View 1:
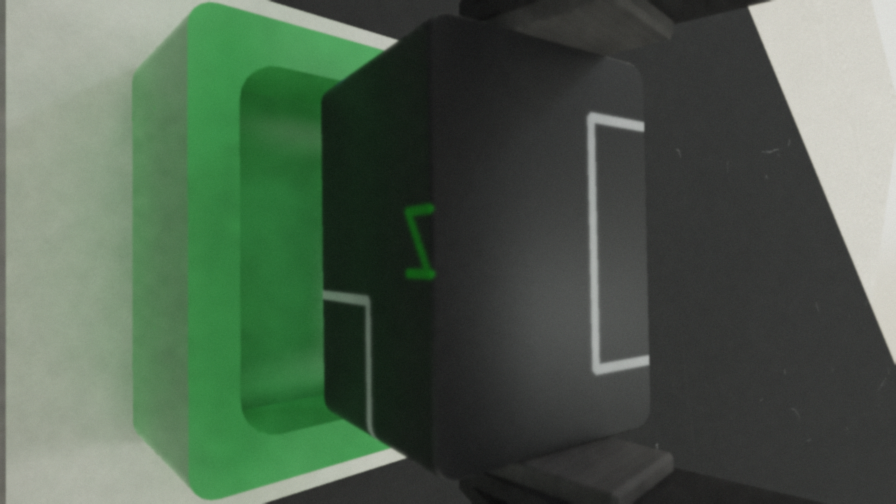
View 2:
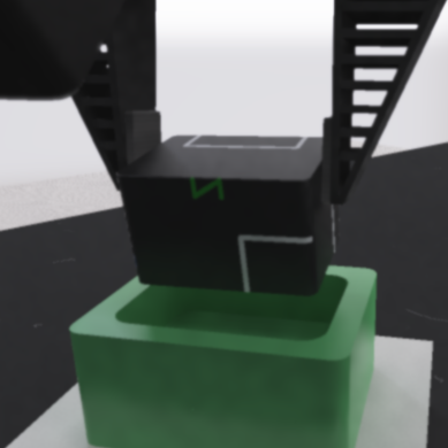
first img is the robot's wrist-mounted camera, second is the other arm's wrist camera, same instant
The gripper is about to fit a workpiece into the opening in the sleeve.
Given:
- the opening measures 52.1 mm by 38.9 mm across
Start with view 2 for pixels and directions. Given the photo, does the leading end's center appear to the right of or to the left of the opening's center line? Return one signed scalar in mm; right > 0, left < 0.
2
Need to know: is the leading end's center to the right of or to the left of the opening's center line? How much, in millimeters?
right, 2 mm
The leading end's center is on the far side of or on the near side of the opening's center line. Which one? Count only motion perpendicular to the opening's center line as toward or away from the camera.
far side
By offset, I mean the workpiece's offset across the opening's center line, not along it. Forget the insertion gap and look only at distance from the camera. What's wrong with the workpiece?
Too far from the camera.
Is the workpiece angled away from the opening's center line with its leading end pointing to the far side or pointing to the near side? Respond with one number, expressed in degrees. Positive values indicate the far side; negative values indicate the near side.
7
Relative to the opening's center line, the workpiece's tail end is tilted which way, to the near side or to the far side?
near side
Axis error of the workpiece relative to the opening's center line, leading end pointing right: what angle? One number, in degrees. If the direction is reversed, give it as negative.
4
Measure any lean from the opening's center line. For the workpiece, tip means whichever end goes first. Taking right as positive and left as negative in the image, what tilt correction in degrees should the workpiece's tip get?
-4°
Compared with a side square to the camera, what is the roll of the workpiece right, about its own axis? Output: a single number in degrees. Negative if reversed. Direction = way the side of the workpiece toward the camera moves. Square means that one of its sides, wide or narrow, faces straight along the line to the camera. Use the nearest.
-22
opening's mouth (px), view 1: (362, 249)
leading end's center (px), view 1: (422, 249)
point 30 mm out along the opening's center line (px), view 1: (502, 248)
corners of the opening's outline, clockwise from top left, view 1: (239, 57), (453, 105), (454, 392), (240, 443)
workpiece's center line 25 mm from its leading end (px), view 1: (533, 245)
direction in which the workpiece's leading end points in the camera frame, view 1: [-0.55, 0.02, 0.83]
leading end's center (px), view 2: (244, 259)
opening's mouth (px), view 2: (239, 296)
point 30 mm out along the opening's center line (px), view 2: (233, 182)
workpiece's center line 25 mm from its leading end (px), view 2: (233, 168)
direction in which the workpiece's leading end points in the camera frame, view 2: [0.05, 0.90, 0.43]
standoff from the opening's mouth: 8 mm
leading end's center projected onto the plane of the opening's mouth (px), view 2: (246, 288)
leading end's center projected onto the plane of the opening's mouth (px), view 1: (390, 249)
